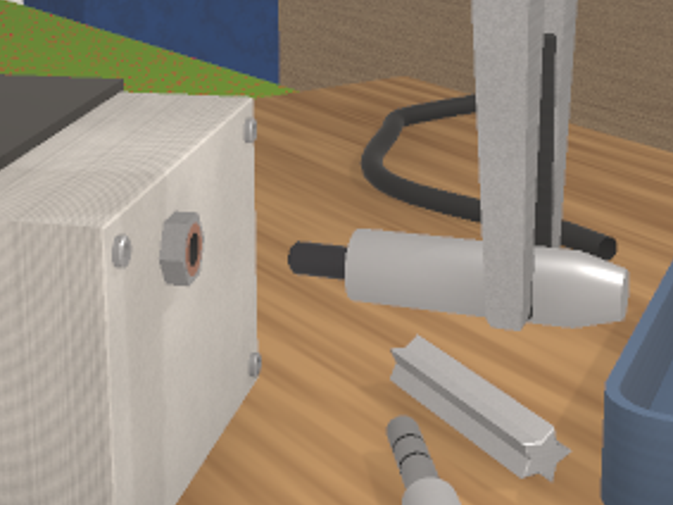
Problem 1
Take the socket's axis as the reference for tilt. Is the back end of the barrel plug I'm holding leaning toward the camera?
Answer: Yes.
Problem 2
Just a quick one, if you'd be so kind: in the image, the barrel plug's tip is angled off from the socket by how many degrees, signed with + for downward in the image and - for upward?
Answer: -1.9°
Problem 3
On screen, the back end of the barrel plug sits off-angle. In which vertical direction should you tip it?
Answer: Up
